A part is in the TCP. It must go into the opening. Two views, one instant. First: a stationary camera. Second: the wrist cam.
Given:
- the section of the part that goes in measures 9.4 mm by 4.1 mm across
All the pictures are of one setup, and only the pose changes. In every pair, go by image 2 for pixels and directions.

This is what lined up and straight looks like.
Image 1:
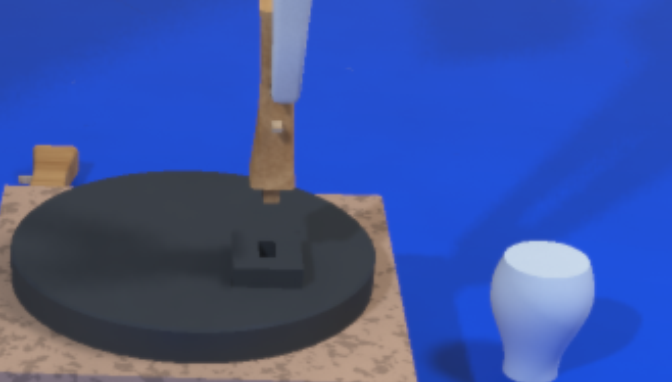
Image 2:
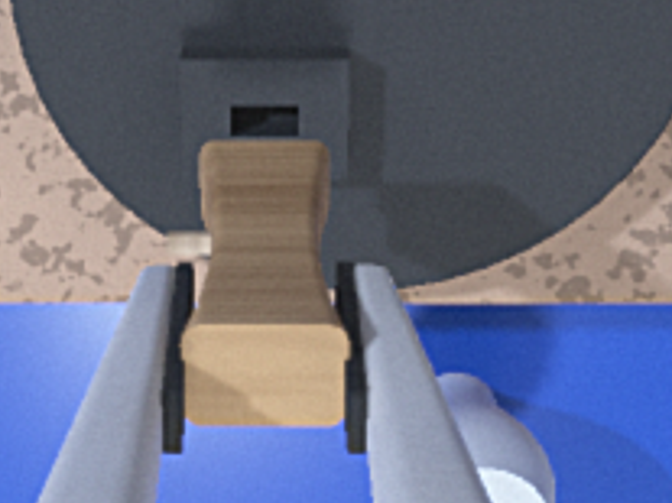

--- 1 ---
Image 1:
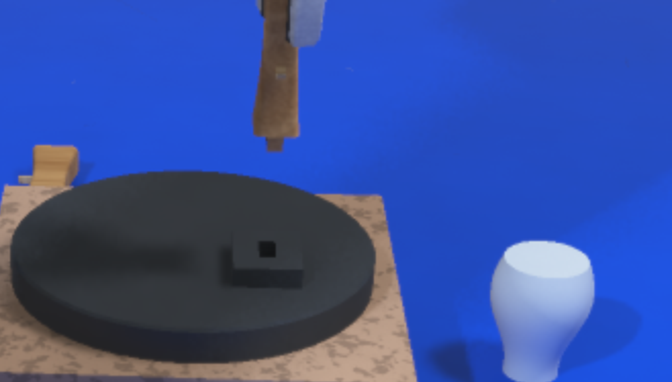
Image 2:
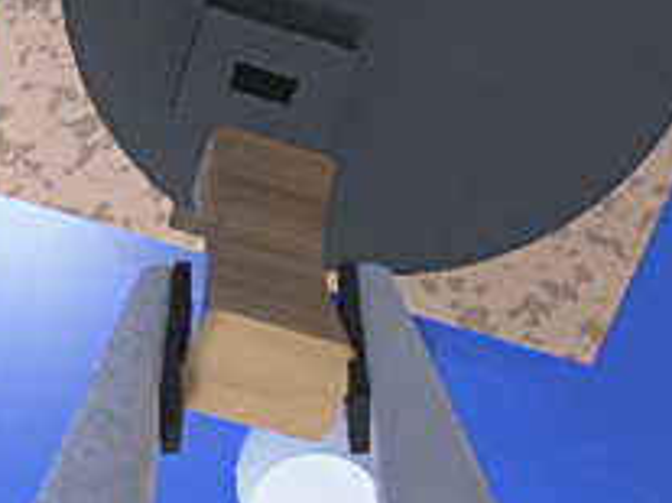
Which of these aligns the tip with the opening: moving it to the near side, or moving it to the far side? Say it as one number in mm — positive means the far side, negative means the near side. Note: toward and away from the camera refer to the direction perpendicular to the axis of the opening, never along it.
0.0
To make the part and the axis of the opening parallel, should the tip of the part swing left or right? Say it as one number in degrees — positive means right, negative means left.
0
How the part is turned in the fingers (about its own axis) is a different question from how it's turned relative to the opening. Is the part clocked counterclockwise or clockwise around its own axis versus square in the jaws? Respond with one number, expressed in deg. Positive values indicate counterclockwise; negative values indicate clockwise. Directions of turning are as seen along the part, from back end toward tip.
-18
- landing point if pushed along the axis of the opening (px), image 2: (262, 84)
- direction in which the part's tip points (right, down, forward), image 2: [-0.01, -0.35, 0.94]
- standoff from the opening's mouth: 29.5 mm
